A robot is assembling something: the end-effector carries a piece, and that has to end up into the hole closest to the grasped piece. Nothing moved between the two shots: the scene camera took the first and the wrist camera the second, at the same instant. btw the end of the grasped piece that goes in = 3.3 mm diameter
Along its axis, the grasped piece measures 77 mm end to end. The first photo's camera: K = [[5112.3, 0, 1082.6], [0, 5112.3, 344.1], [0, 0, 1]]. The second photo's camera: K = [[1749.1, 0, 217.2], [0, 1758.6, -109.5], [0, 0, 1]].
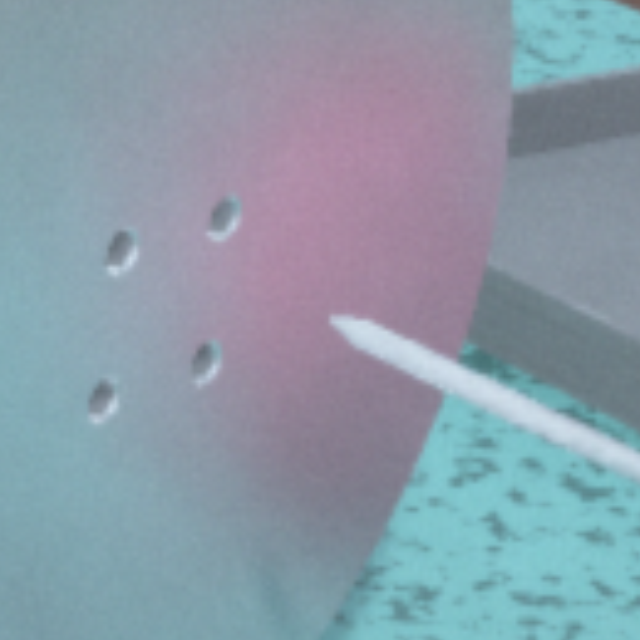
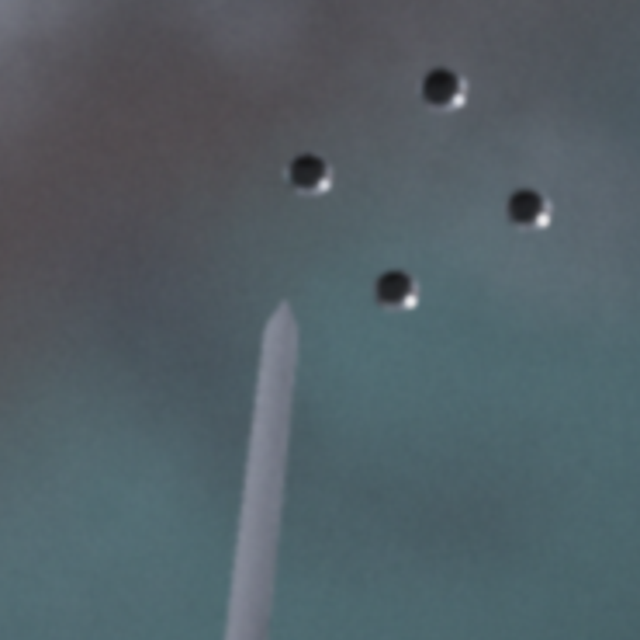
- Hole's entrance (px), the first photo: (122, 251)
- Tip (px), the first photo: (330, 318)
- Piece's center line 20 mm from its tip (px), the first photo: (458, 380)
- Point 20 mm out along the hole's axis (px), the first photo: (258, 306)
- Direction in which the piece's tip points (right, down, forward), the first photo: [-0.79, -0.35, 0.51]
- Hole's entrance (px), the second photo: (308, 173)
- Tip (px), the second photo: (285, 303)
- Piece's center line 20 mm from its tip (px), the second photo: (270, 429)
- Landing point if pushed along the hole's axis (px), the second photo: (275, 164)
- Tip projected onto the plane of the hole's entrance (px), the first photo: (112, 229)
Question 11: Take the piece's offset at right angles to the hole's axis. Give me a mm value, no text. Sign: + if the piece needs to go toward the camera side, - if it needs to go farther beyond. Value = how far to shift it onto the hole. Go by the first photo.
-3.7
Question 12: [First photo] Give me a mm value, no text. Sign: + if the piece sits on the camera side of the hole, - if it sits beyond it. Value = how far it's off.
3.7
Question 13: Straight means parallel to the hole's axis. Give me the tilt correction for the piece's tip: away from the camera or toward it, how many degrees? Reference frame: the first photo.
Toward the camera, 6°
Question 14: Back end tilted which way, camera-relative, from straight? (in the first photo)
Toward the camera.
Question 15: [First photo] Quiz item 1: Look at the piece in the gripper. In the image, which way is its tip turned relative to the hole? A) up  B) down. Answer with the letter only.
A
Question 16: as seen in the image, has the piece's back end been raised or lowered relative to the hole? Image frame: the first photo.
it's been lowered.
